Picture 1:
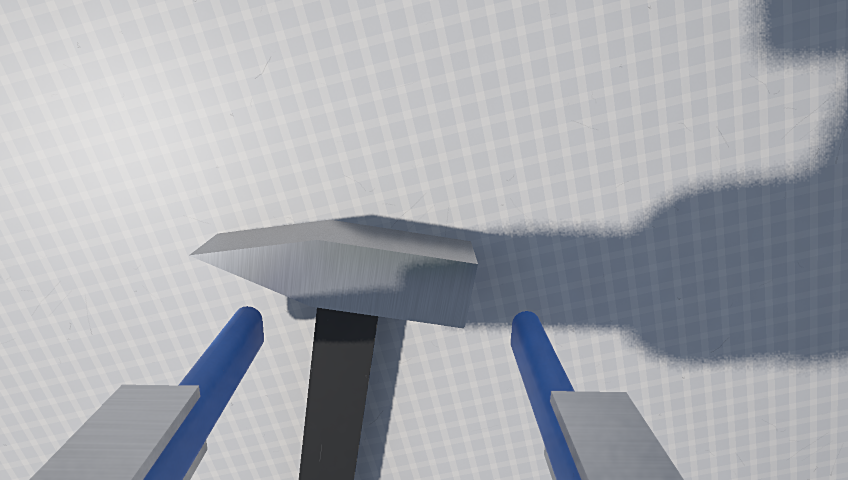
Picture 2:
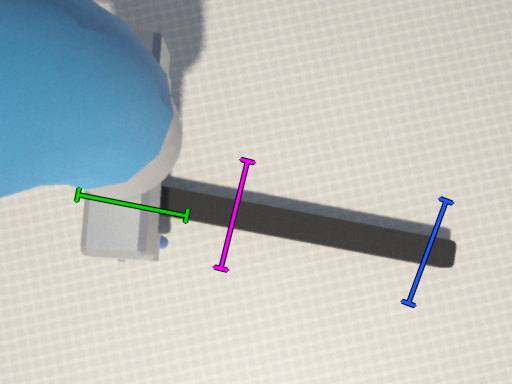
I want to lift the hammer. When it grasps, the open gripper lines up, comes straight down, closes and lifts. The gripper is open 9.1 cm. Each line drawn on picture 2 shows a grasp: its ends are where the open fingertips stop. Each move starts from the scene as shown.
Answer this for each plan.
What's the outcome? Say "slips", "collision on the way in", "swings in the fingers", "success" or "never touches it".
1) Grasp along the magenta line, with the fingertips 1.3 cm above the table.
swings in the fingers
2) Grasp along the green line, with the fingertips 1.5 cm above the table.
collision on the way in
